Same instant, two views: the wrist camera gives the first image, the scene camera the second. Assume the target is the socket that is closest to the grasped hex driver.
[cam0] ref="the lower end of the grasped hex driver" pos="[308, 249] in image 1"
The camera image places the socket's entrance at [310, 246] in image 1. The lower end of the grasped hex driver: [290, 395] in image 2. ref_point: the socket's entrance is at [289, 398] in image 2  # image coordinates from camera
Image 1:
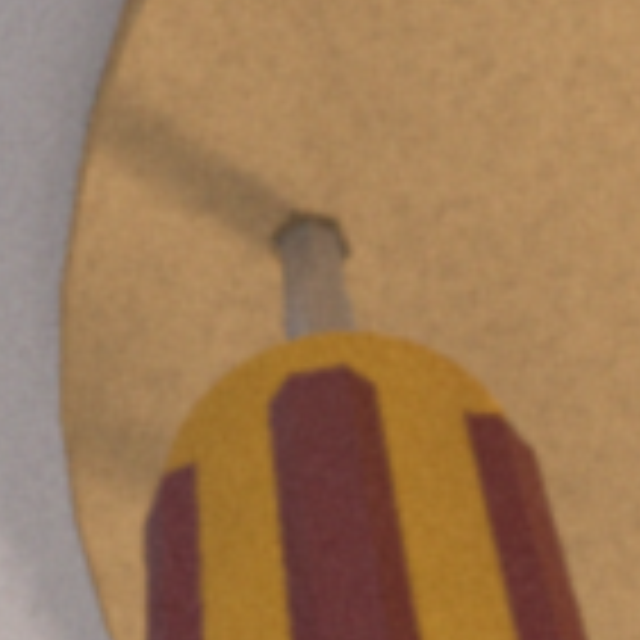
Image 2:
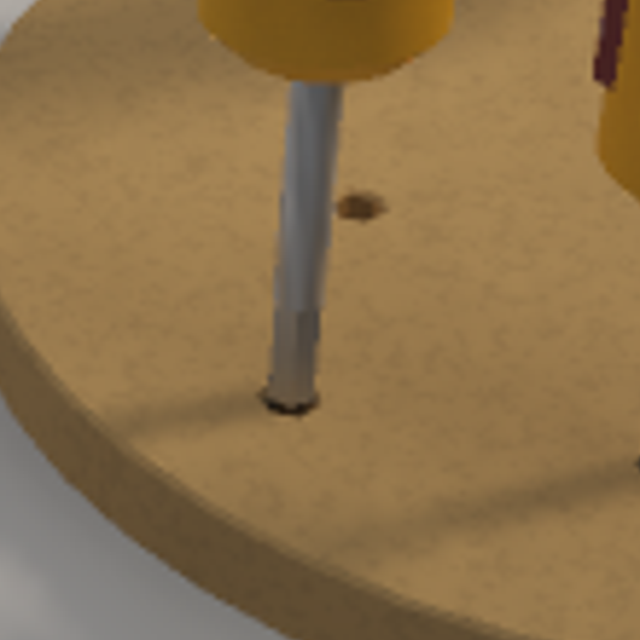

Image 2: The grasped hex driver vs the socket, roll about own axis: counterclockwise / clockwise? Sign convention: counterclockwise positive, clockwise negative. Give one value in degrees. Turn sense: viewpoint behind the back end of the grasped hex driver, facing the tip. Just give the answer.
-20

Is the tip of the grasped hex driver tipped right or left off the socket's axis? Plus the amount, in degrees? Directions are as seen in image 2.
right, 1 degree

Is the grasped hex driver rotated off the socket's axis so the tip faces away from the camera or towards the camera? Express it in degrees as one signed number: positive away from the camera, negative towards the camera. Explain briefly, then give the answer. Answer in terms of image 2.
Tip at [290, 395]
30 mm back along its center line: [316, 97]
If it were straight, that would be at [321, 115]
The difference has a component of 18.4 px away from the camera
At about 6.37 px/mm, that's 18.4 / 6.37 = 2.9 mm
Its back end leans asin(2.9 / 30) = 6° that way, so its tip points towards the camera
Answer: -6

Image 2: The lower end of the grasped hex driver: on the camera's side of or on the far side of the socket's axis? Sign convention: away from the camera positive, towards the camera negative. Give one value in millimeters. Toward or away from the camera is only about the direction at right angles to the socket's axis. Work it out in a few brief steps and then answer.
Image 2: tip at [290, 395], socket at [289, 398]
Image 1: tip at [308, 249], socket at [310, 246]
Let g be the gap along the axis, d the offset away from image 2's camera, and s the offset to the right in image 2
s ≈ 0.0 mm
In image 2 it looks 0.2 mm out along the axis: 0.8 g + 0.6 d = 0.2
In image 1 it looks -0.1 mm across the axis (right is positive): 0.85 d + 0.53 s = -0.1
Solving: g = 0.3 mm, d = -0.1 mm
Answer: -0.1
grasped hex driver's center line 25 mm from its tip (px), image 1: [331, 403]
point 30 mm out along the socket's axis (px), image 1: [300, 465]
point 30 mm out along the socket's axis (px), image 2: [321, 118]
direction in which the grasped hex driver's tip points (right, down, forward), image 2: [0.04, 0.85, 0.53]
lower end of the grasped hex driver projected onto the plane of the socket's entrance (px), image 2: [290, 398]
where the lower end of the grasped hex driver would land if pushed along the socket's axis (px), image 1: [309, 247]
